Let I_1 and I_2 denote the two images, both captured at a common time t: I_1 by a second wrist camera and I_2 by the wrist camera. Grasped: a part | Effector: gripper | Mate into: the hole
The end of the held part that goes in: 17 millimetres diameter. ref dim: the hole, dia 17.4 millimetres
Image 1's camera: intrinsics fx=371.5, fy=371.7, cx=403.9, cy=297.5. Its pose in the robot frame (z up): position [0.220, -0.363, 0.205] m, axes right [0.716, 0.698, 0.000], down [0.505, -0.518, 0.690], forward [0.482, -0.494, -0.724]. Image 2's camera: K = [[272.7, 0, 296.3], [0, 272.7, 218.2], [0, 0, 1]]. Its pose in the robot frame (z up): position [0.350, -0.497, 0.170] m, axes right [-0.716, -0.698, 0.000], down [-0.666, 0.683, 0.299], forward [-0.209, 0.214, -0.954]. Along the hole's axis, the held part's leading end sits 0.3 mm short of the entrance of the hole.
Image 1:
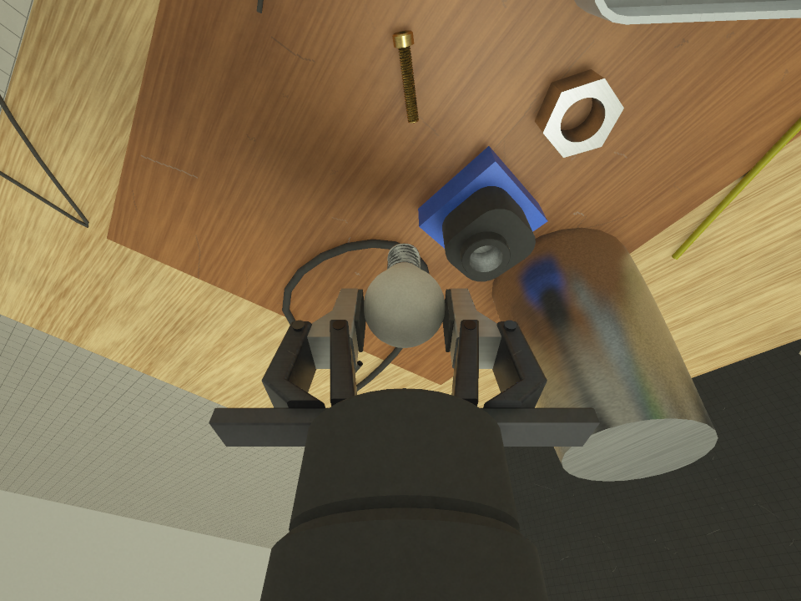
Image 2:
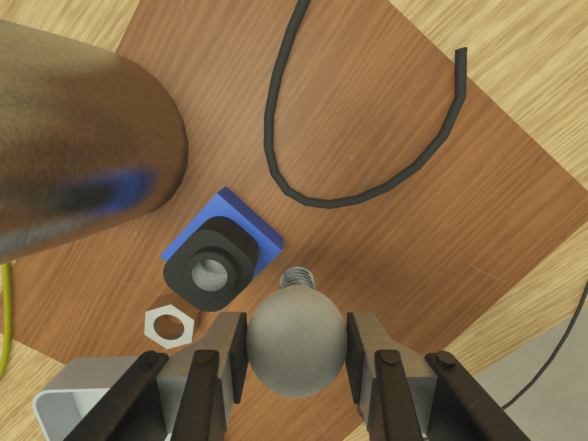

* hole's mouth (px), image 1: (486,259)
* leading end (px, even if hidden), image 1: (403,255)
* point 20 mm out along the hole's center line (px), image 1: (492,284)
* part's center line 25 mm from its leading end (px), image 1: (404,287)
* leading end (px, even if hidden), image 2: (297,280)
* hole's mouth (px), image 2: (209,275)
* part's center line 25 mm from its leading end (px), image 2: (297,313)
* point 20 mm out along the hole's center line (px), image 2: (195,299)
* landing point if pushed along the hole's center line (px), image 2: (297,280)
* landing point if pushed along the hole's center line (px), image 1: (403,255)

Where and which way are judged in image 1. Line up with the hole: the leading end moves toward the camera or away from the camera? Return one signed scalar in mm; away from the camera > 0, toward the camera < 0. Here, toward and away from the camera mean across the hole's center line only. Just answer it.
10.1

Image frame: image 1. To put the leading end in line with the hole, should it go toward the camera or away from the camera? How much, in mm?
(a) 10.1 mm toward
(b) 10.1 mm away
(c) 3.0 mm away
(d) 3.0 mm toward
b

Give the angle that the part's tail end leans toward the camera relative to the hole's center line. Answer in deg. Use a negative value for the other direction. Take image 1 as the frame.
1

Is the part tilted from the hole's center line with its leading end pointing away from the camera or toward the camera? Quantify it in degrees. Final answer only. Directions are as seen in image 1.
1° away

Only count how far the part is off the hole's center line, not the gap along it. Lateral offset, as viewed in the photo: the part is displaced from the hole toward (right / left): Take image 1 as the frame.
Left

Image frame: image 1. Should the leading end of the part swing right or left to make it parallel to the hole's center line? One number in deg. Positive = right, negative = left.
1
